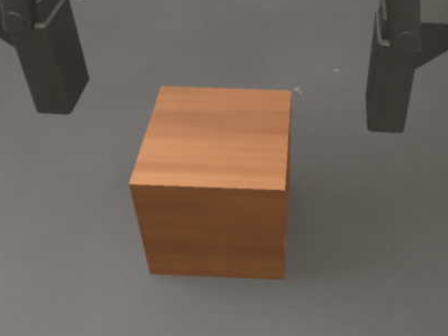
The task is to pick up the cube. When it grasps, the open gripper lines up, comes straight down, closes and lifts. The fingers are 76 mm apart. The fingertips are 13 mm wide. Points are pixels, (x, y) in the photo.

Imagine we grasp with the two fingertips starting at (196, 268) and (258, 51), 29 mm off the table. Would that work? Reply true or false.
true
